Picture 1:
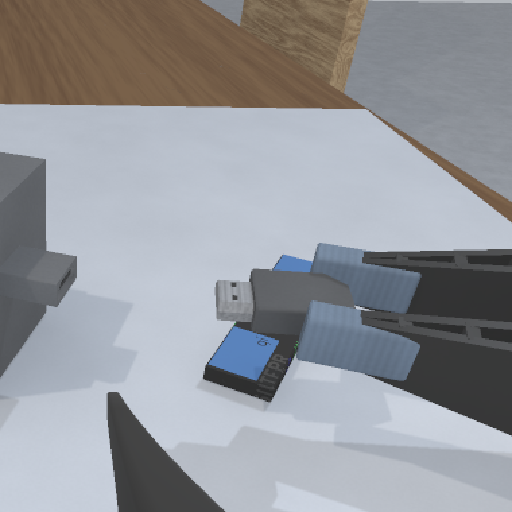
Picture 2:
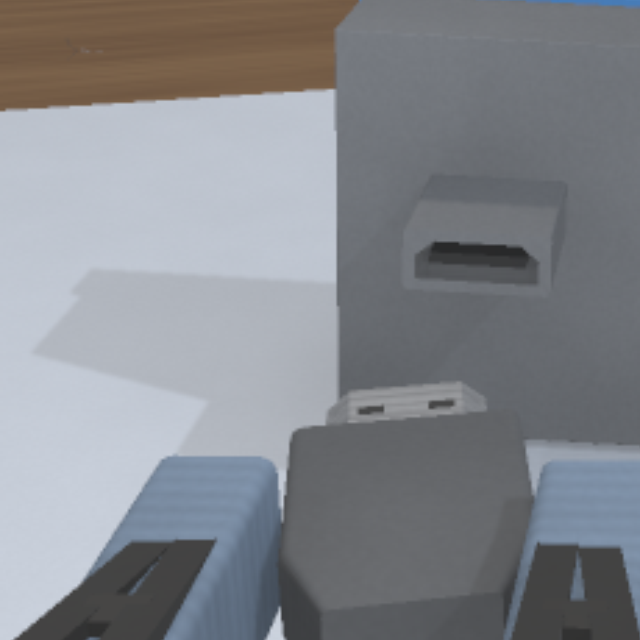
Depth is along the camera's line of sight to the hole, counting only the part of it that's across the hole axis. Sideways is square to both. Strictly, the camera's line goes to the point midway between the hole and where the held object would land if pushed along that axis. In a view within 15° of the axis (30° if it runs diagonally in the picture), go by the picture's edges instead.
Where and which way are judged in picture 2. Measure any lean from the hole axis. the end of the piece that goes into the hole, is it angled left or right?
left
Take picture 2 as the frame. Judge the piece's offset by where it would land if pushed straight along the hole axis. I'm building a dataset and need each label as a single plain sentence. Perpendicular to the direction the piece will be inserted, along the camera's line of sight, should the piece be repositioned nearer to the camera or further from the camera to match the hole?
It should be repositioned further from the camera.
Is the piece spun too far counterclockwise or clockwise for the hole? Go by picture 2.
Counterclockwise
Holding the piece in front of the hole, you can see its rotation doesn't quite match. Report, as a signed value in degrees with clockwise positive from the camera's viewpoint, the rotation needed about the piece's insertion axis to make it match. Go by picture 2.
+3 degrees
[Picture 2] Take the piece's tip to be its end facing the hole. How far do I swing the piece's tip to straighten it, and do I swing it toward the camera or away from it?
5°, toward the camera
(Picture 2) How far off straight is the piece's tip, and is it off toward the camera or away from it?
5°, away from the camera
